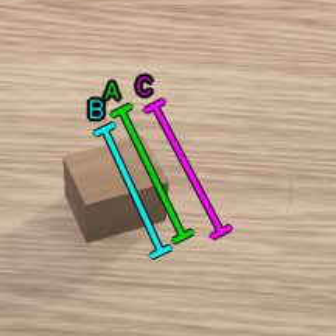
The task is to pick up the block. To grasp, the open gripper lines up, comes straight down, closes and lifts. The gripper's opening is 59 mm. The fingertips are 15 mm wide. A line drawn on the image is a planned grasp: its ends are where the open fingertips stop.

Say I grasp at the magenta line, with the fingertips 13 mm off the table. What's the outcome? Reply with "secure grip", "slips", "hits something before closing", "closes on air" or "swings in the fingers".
closes on air
